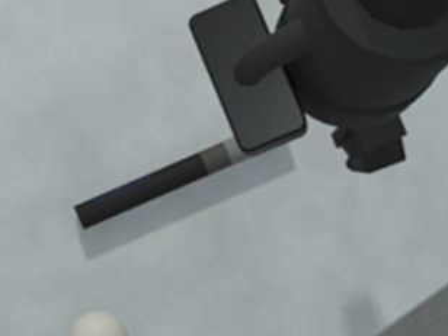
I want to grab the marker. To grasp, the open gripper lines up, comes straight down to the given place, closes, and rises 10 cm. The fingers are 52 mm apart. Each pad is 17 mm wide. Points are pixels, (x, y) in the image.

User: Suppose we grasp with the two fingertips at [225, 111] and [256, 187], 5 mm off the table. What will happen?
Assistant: It's held firmly, and lifts cleanly.
